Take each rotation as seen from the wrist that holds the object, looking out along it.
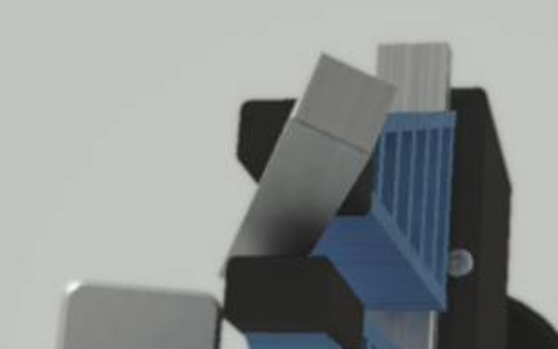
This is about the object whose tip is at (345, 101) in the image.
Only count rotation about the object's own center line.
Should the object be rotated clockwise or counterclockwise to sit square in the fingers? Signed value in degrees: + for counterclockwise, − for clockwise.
-18
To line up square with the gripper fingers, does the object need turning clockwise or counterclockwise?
clockwise
